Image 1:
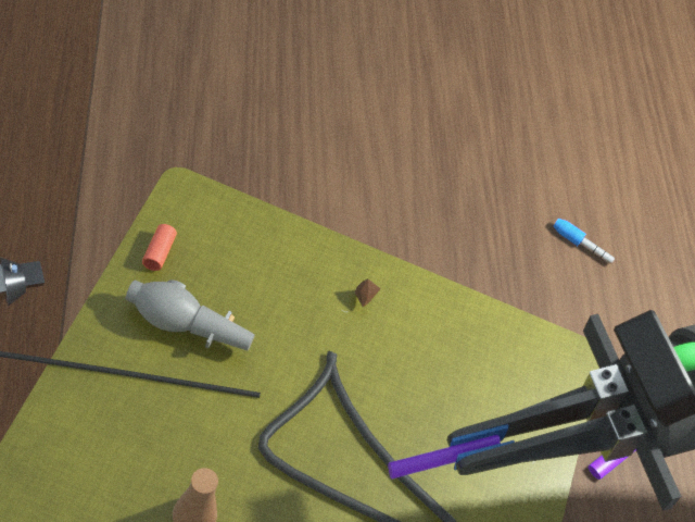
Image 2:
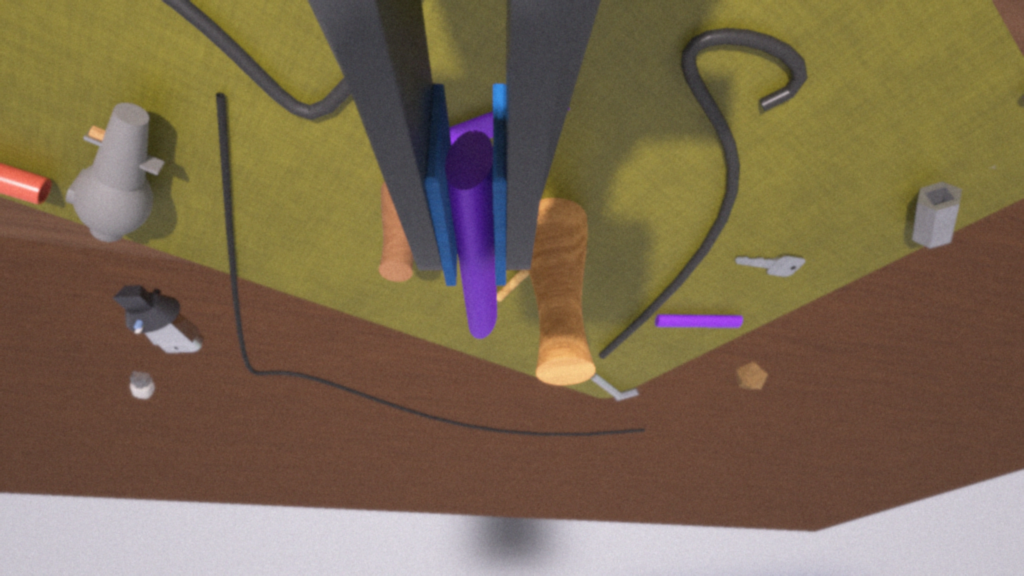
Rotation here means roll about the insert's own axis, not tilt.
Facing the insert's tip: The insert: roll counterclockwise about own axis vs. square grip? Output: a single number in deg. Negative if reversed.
+11

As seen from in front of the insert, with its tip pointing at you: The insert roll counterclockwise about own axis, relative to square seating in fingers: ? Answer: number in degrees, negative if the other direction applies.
+11

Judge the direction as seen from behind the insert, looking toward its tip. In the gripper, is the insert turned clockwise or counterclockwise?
clockwise
